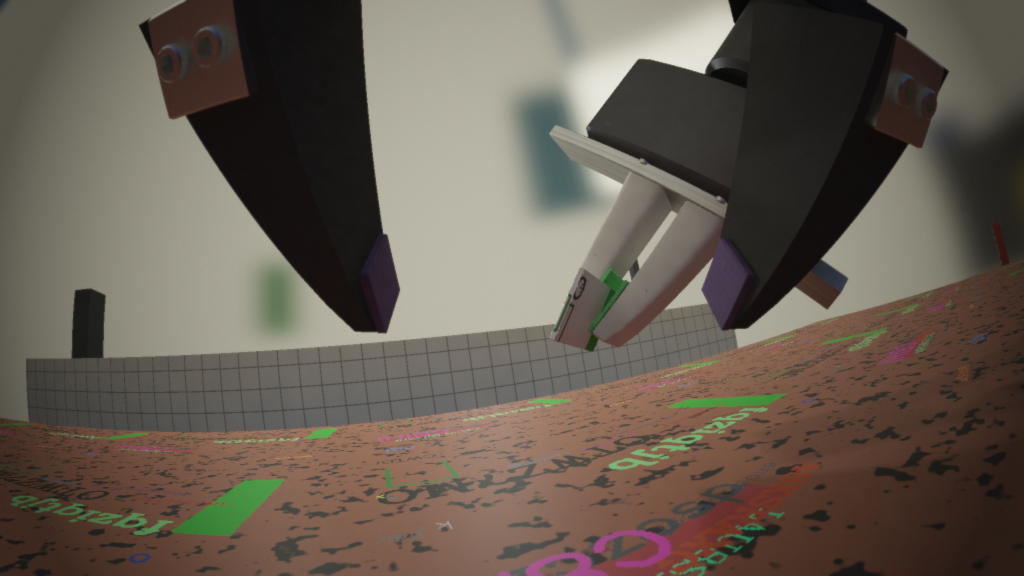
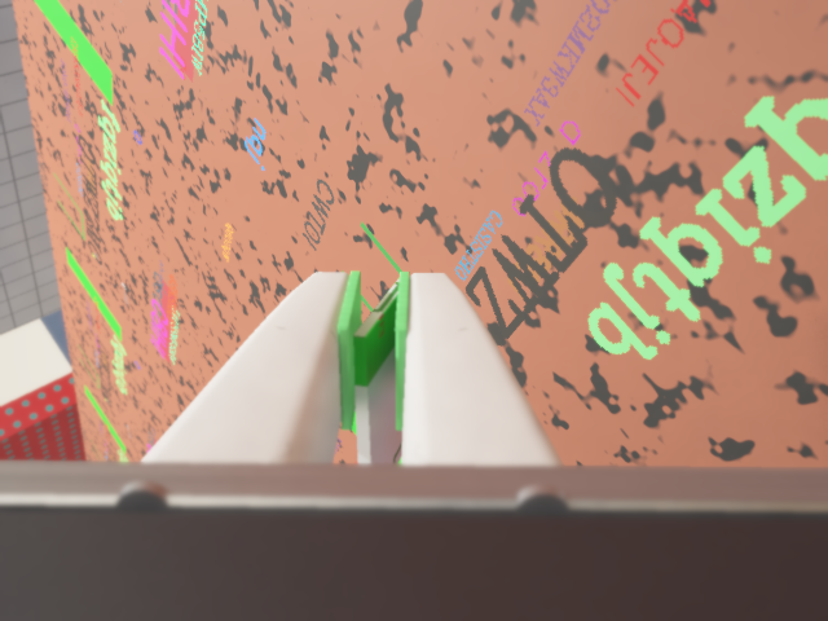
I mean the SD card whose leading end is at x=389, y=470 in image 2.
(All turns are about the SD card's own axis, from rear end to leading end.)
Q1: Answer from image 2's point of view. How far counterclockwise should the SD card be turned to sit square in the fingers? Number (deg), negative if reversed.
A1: 15
